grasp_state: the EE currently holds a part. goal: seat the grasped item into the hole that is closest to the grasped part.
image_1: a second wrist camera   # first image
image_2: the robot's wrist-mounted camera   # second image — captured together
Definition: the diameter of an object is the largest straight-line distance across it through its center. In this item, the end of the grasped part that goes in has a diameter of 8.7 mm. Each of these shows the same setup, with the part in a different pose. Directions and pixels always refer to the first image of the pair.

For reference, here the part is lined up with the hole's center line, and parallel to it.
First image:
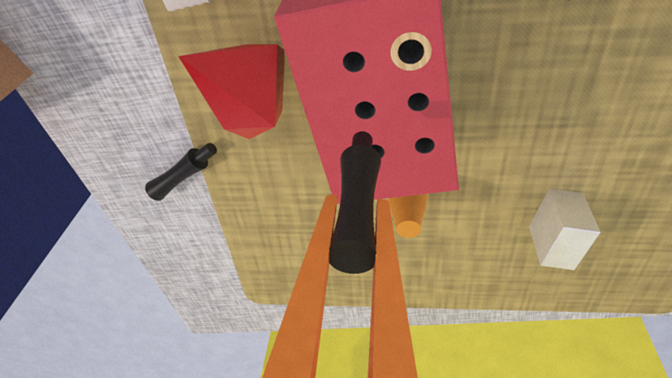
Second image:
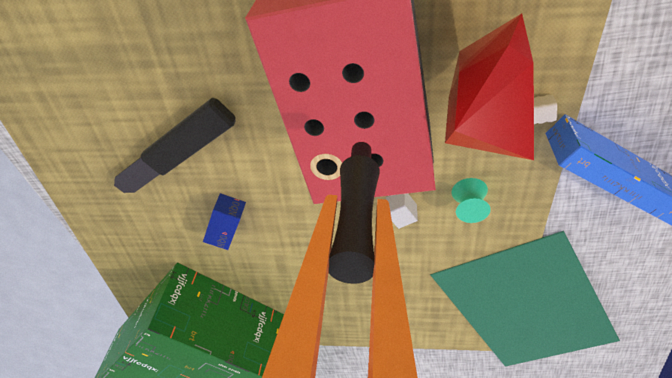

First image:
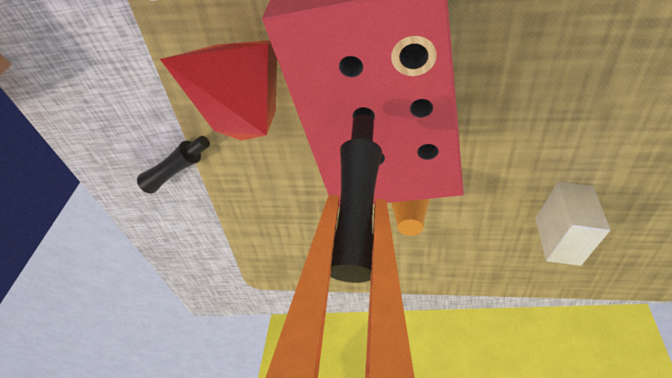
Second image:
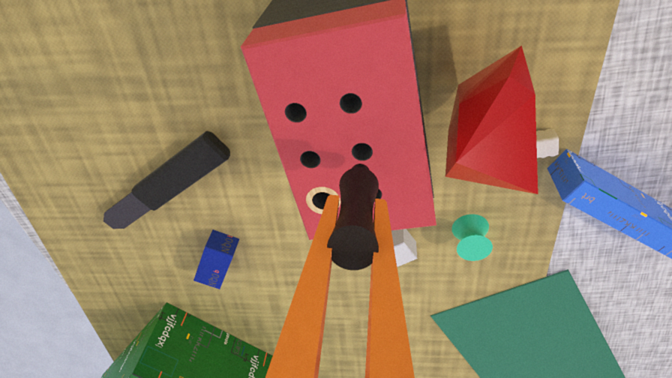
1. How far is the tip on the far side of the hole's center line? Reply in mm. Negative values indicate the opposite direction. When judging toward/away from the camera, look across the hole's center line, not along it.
-4.9
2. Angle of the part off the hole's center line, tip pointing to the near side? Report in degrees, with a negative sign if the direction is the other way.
13

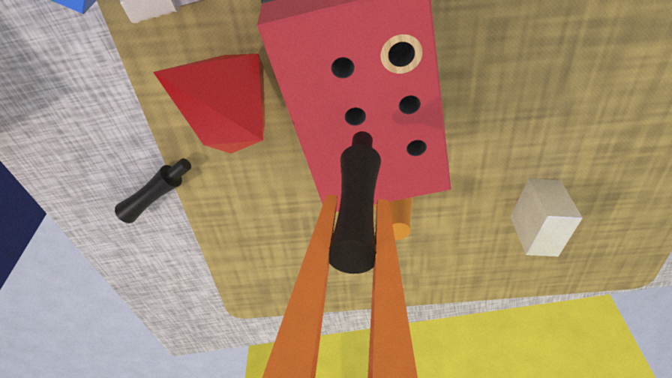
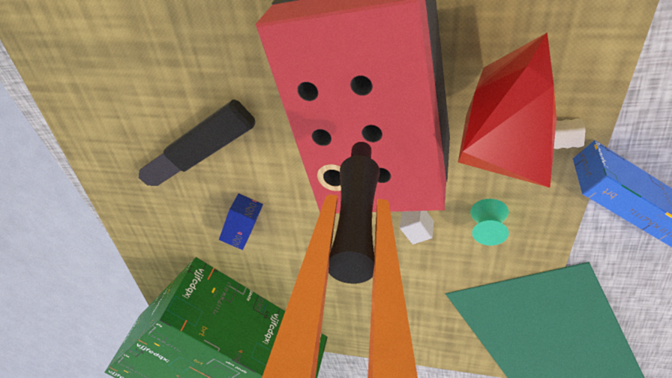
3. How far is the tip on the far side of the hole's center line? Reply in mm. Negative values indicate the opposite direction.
1.8
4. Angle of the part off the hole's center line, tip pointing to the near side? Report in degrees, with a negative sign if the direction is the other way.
-1

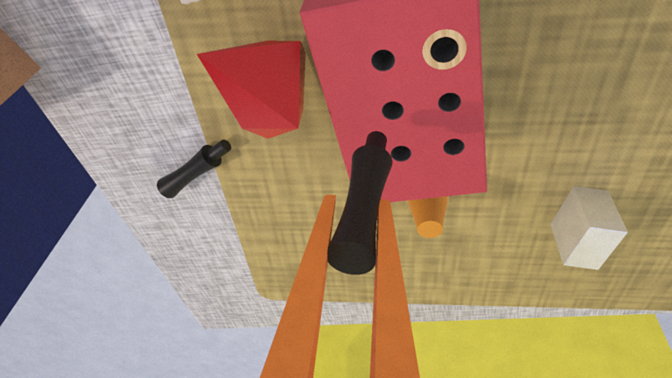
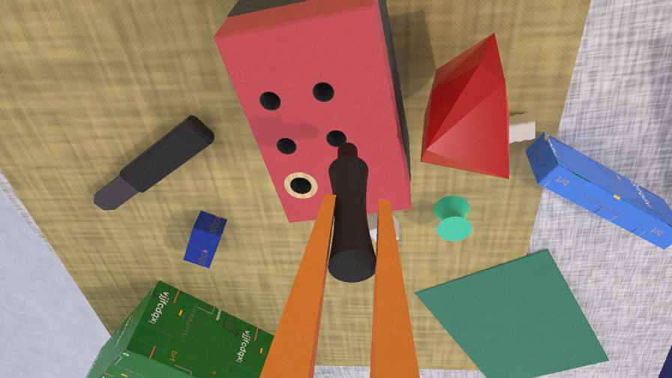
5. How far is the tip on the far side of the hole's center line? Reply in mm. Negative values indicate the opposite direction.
4.3
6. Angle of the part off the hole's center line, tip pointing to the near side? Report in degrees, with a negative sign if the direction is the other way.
-1

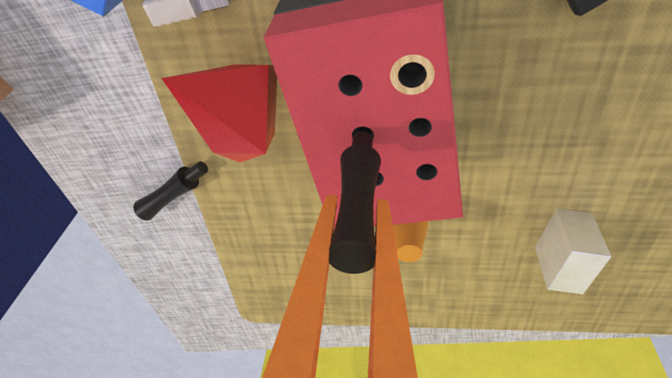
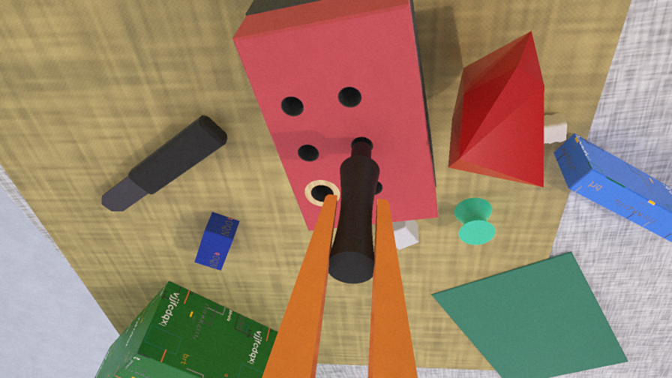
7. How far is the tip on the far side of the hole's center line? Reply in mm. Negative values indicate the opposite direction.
0.0
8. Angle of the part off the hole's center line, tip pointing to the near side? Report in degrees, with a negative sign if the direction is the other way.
0
